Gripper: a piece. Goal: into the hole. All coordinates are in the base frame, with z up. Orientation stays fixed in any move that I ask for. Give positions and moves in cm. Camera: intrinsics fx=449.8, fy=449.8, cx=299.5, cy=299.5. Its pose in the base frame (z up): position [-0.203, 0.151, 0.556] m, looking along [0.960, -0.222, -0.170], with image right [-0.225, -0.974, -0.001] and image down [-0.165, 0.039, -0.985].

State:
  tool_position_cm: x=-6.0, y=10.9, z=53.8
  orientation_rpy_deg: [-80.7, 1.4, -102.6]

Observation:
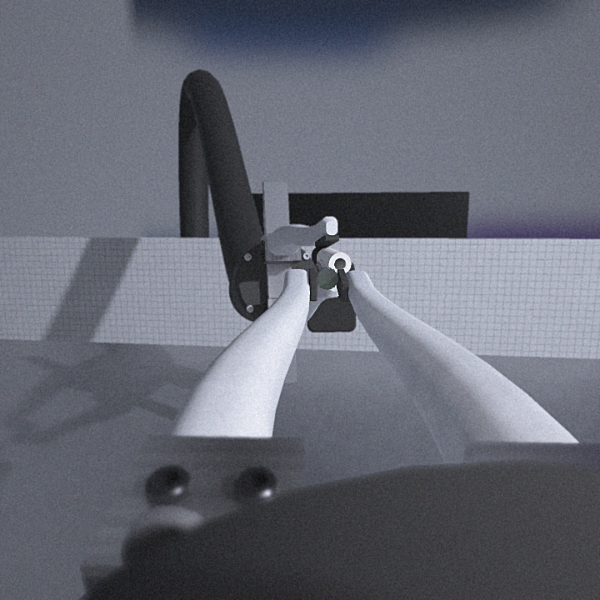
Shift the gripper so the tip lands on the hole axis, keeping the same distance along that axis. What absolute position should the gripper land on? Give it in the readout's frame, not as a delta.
x=-6.0, y=10.1, z=53.7
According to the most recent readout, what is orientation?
[-80.7, 1.4, -102.6]
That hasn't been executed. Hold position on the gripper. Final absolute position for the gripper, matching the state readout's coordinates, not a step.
x=-6.0, y=10.9, z=53.8
